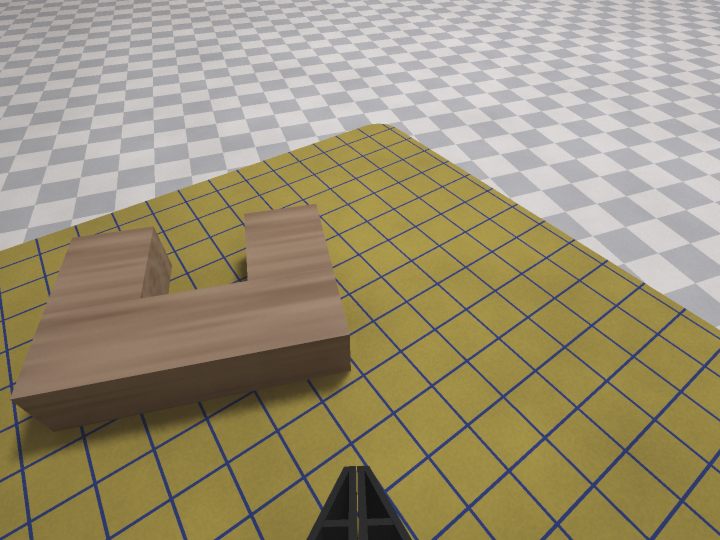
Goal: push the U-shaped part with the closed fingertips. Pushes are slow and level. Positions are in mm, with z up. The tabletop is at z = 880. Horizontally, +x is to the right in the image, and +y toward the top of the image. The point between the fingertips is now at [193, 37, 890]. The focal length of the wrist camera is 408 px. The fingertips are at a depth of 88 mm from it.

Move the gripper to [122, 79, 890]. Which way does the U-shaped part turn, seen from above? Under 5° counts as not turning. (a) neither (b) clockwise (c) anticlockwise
b
